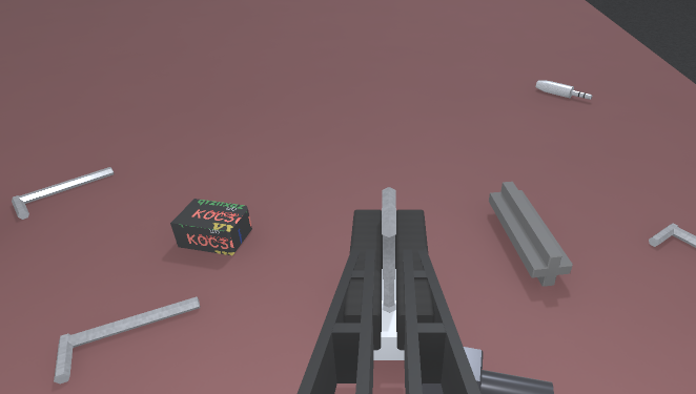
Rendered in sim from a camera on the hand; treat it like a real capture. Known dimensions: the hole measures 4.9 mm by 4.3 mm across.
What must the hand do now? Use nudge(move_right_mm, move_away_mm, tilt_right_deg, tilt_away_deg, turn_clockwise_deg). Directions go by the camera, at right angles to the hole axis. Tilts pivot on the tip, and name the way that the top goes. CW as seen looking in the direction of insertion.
nudge(0.2, 0.0, 0, 0, 0)
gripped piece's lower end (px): [389, 303]
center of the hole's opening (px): [389, 306]
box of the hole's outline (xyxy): [383, 301, 396, 311]
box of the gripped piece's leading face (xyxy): [383, 298, 394, 307]
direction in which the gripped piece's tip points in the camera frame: [0.00, 0.83, 0.55]
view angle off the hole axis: 42°
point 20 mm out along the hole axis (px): [389, 261]
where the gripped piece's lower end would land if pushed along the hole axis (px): [389, 306]
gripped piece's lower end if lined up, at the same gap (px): [389, 302]
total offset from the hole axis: 0.000 m
